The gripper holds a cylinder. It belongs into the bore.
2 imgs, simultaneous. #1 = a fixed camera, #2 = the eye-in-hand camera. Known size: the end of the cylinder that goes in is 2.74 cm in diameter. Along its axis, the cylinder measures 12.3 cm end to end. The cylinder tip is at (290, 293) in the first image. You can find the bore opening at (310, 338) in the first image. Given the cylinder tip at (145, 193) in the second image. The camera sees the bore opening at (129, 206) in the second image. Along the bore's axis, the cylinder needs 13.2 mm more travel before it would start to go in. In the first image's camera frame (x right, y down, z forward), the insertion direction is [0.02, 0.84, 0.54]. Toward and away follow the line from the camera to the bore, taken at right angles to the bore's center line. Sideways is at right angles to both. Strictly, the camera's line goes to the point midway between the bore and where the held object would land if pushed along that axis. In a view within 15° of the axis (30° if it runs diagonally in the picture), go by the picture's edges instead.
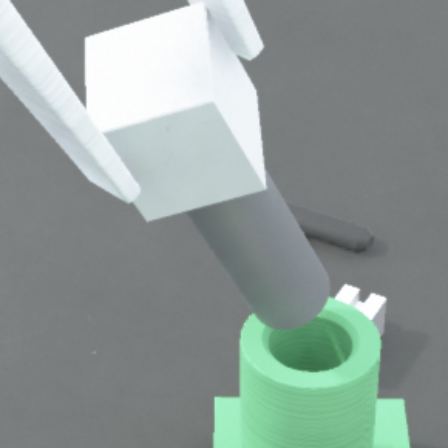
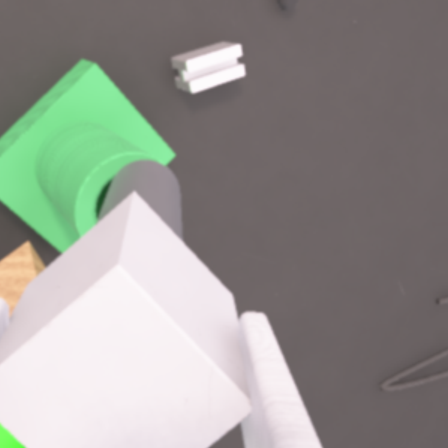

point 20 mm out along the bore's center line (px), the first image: (312, 291)
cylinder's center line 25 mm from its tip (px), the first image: (265, 253)
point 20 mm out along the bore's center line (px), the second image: (149, 224)
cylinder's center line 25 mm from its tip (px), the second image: (141, 215)
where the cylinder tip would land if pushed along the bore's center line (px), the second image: (131, 183)
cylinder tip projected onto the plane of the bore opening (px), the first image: (289, 323)
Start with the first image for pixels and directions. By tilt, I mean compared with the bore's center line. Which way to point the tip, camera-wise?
Toward the camera.
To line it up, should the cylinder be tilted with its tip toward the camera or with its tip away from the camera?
Tilt it 20° with its tip toward the camera.
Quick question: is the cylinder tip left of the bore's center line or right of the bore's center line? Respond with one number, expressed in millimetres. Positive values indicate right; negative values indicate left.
-7.2
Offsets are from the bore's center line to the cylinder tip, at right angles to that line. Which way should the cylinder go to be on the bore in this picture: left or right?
right
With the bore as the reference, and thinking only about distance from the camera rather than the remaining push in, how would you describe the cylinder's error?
Further from the camera than the target
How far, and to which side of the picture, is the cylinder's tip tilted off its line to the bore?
19° to the right
